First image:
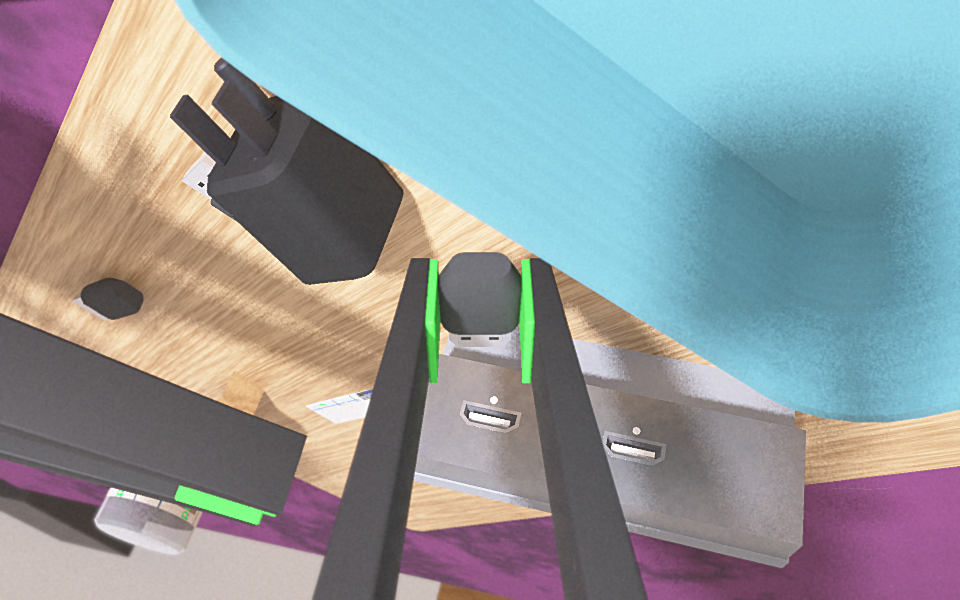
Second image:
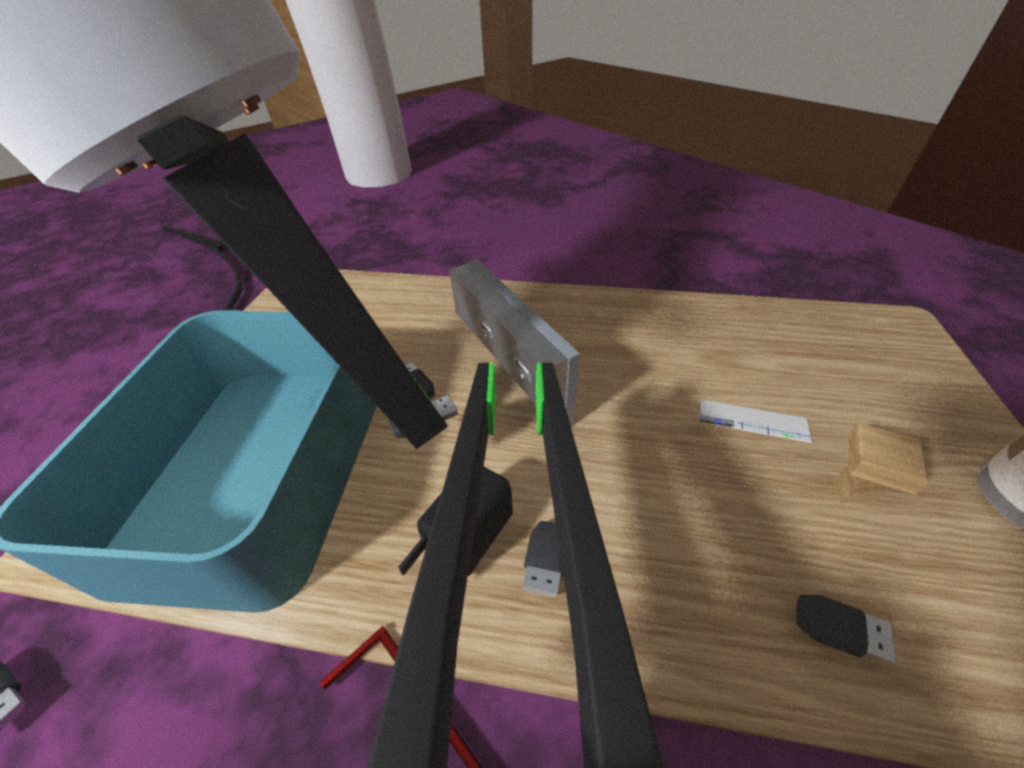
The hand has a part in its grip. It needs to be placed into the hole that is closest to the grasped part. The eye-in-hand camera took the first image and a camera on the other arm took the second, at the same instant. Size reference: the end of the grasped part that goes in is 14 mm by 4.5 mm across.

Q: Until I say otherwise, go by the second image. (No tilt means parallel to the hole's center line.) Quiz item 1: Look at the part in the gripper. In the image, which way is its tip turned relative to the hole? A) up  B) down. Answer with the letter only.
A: B

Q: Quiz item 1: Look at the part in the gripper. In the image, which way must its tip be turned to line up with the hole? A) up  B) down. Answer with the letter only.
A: A

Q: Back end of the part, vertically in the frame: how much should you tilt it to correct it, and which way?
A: 1.6°, down

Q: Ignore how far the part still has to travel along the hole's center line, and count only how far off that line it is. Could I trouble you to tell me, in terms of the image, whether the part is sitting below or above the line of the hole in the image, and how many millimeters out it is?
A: Below, 2.1 mm

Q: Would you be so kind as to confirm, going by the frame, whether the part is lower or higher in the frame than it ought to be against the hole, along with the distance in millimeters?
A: Lower, 2.1 mm

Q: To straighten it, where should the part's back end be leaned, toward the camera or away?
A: It should be leaned toward the camera.
